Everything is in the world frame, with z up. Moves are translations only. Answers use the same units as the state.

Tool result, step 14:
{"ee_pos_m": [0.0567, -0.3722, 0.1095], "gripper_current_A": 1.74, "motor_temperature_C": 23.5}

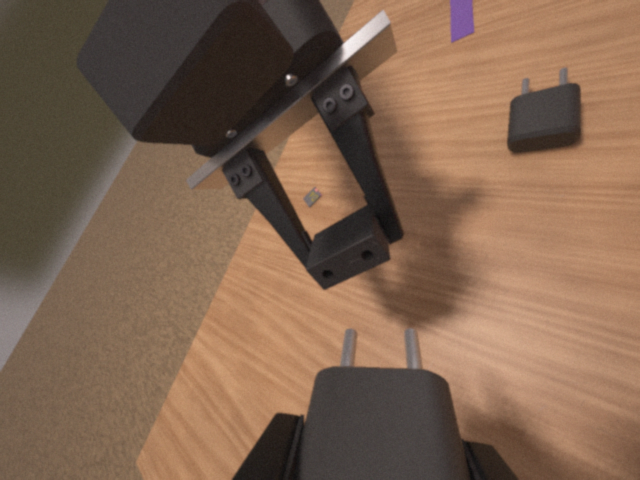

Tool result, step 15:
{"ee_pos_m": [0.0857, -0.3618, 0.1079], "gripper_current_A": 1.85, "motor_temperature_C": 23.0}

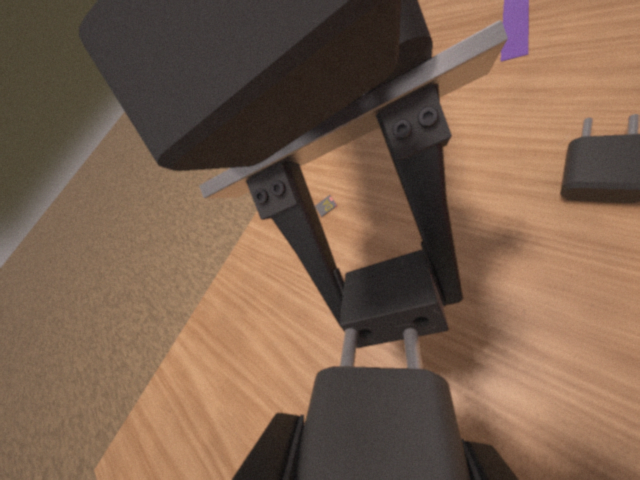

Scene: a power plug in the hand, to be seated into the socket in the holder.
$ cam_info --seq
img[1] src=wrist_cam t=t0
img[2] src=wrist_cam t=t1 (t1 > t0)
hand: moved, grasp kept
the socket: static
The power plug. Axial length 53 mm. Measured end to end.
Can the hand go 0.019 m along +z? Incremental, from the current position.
[0.0000, 0.0000, 0.0190]
